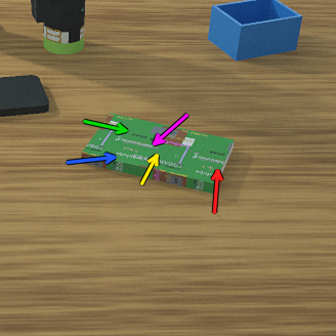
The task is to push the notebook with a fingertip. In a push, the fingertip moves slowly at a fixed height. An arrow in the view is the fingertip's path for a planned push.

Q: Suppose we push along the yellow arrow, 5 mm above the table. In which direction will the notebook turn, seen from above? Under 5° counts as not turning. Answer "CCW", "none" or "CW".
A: none
